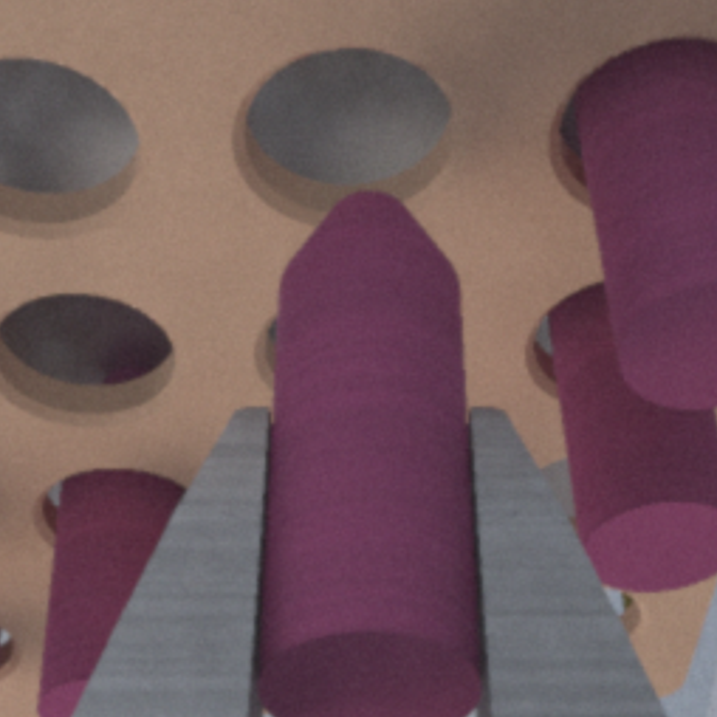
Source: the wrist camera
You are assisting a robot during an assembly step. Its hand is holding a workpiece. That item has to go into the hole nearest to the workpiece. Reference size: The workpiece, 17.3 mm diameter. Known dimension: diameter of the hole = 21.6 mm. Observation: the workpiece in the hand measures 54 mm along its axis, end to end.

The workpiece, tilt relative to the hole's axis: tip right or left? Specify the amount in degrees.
2 degrees right
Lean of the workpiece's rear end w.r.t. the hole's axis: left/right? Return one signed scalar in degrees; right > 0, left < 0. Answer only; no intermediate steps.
-2
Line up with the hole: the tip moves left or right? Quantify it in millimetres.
1.6 mm left
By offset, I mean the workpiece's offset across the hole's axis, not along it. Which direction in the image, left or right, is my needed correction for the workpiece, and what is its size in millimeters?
Left, 1.6 mm
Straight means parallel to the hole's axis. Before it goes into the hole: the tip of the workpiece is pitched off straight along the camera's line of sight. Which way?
Away from the lens
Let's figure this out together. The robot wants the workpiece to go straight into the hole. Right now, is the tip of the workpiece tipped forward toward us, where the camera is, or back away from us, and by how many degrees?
Back away from us, 2 degrees.
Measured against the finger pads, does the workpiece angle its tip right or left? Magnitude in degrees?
0 degrees
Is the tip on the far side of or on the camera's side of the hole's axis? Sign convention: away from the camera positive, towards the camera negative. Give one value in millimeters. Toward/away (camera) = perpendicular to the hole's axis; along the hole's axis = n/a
1.8
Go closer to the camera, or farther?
Closer.
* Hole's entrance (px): (350,143)
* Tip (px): (369,221)
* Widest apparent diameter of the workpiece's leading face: 80 px
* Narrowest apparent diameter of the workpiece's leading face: 61 px
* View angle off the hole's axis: 40 degrees
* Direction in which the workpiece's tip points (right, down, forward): [0.00, -0.79, 0.61]
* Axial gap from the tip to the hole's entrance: 9.6 mm
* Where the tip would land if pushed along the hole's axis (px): (366,156)
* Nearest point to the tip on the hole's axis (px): (352,208)
